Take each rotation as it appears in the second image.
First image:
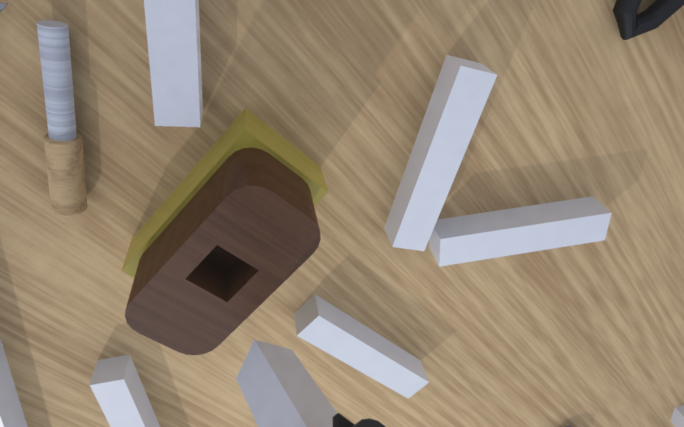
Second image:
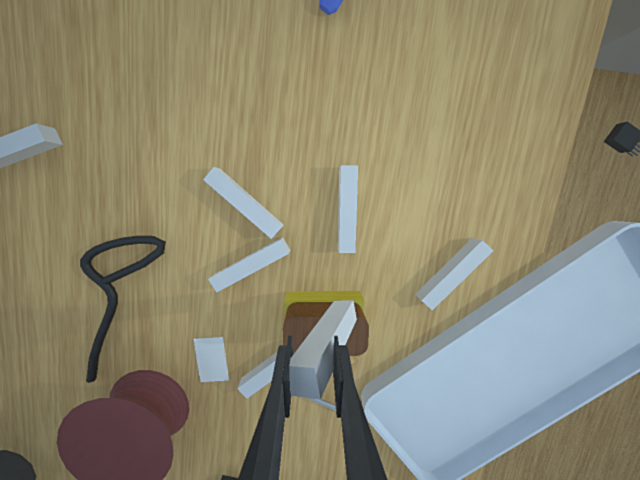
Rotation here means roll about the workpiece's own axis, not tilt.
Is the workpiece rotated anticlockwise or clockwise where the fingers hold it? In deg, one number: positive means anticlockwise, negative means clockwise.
+11

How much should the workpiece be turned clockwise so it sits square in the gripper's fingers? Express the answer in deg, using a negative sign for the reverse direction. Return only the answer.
+11
